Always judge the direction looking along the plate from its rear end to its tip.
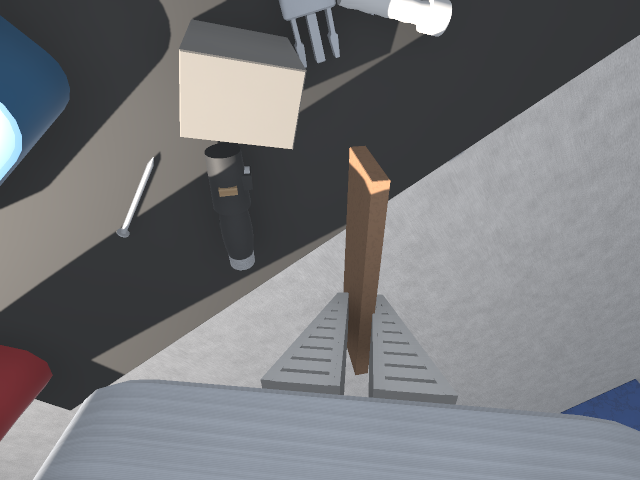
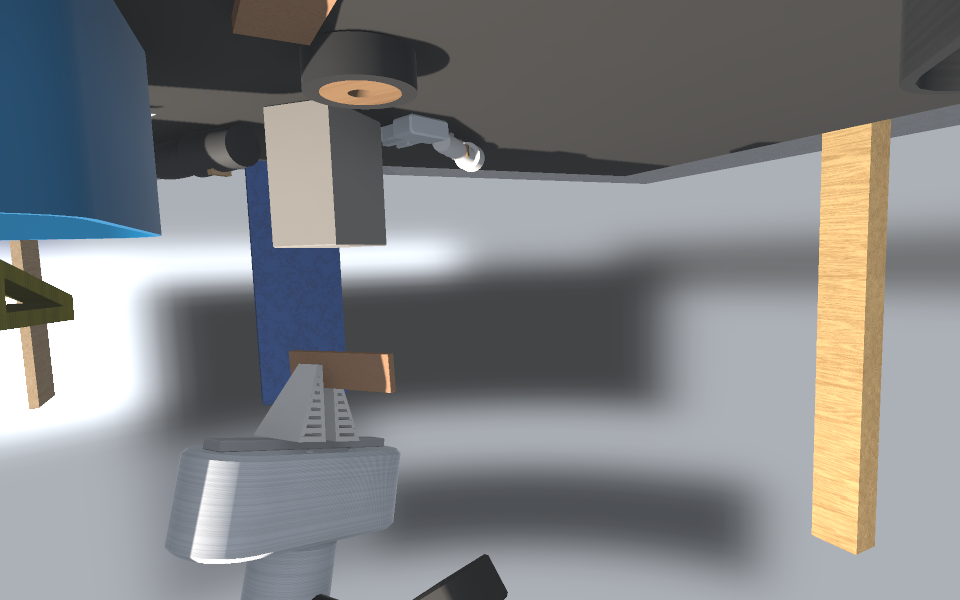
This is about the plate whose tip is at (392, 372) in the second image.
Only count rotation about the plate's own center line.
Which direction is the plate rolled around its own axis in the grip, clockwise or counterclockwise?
Clockwise
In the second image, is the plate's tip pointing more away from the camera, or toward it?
Toward
